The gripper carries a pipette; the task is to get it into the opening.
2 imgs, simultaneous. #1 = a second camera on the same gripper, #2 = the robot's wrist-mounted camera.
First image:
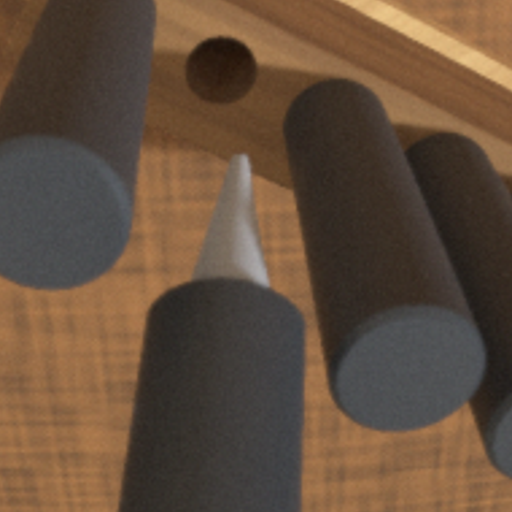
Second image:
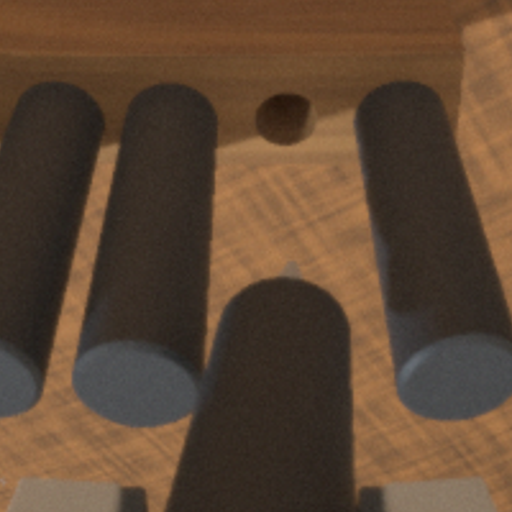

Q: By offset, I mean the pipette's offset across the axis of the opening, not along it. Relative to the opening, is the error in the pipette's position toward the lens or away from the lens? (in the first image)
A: Toward the lens
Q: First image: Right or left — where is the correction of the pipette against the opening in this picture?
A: Left
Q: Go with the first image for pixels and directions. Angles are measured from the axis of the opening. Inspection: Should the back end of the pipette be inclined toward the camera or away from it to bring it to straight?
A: The back end should be inclined 19.2° toward the camera.
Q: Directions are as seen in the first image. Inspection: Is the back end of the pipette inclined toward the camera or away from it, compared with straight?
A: The back end is inclined 19.2° away from the camera.
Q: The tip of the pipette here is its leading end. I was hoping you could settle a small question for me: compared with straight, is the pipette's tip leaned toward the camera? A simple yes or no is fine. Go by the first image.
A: Yes
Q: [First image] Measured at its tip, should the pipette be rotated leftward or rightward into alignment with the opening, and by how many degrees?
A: Leftward, 6.4°
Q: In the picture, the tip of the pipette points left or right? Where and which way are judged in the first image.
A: right
